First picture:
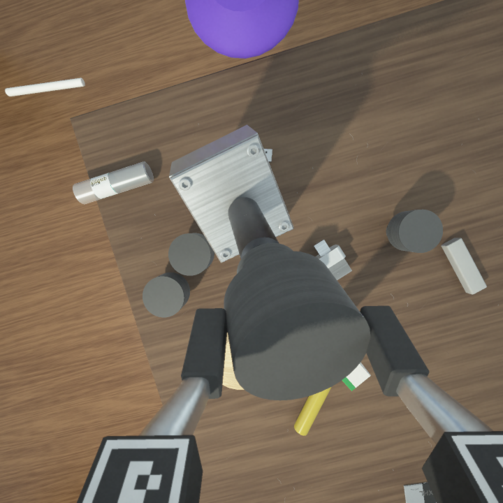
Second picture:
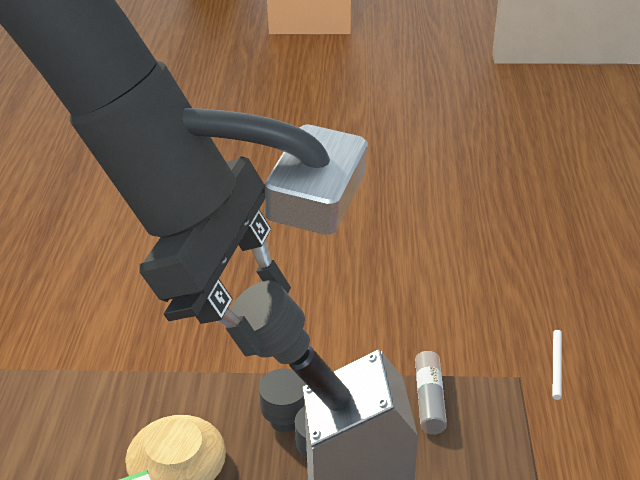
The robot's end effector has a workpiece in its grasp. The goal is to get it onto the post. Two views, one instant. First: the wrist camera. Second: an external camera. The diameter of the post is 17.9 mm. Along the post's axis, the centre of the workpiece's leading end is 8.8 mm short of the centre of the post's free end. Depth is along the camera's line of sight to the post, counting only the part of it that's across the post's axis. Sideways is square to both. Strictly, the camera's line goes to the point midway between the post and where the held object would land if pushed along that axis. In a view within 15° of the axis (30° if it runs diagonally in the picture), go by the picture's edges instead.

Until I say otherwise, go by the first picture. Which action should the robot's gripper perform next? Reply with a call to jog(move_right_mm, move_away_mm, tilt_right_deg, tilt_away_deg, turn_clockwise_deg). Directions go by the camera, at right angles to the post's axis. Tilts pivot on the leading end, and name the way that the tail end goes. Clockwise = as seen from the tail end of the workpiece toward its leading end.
jog(0.0, 0.2, 0, 0, 0)

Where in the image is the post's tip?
(263, 258)

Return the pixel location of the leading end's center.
(267, 270)

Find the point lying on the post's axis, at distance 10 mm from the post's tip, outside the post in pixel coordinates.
(268, 272)

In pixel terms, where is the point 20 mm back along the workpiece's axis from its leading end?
(282, 304)

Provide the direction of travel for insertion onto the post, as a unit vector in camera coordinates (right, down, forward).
[-0.19, -0.50, 0.84]

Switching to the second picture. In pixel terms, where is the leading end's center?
(292, 347)

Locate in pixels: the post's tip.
(299, 355)

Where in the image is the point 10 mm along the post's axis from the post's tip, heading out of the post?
(291, 346)

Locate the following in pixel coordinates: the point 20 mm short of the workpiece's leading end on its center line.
(274, 328)

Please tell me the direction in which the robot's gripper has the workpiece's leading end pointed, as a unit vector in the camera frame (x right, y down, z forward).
[0.50, 0.64, 0.58]

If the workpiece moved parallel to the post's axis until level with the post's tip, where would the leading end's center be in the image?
(299, 355)

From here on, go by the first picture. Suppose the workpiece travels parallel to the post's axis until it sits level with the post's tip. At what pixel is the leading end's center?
(263, 258)
